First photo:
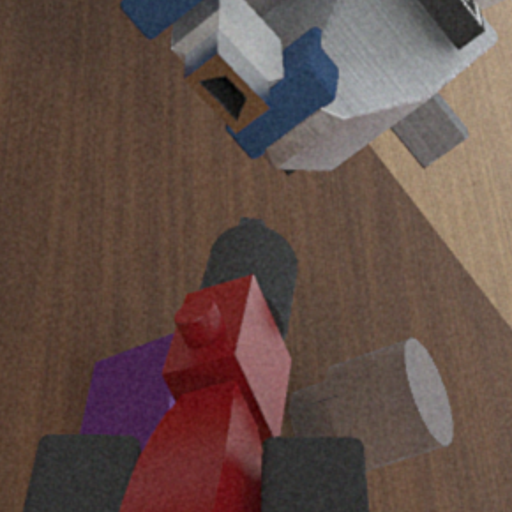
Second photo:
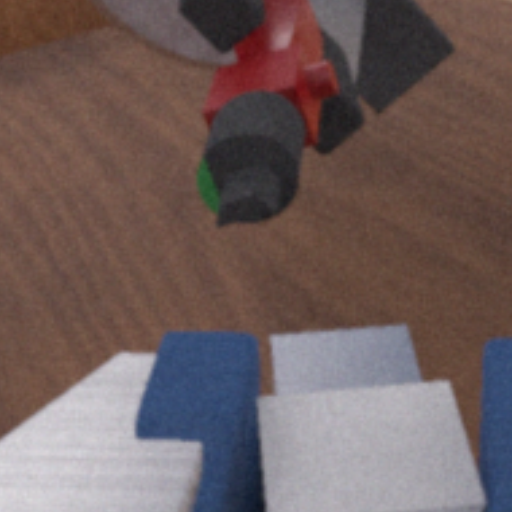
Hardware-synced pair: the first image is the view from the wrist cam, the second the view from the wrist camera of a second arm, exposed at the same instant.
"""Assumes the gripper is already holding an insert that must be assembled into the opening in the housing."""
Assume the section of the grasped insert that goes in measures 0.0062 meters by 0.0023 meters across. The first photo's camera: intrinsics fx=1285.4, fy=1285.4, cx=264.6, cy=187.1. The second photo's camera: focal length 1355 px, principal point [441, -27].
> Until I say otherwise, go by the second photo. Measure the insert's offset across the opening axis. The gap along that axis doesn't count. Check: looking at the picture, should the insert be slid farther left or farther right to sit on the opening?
Farther right
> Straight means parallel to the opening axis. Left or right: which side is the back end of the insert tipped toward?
Right
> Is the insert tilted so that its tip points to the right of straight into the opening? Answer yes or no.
no
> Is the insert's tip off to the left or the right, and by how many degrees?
The left, 8°
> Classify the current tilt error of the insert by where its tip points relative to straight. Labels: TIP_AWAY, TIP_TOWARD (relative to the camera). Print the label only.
TIP_TOWARD
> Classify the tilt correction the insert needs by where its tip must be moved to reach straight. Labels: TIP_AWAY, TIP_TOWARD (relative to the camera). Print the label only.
TIP_AWAY
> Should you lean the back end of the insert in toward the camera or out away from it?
toward
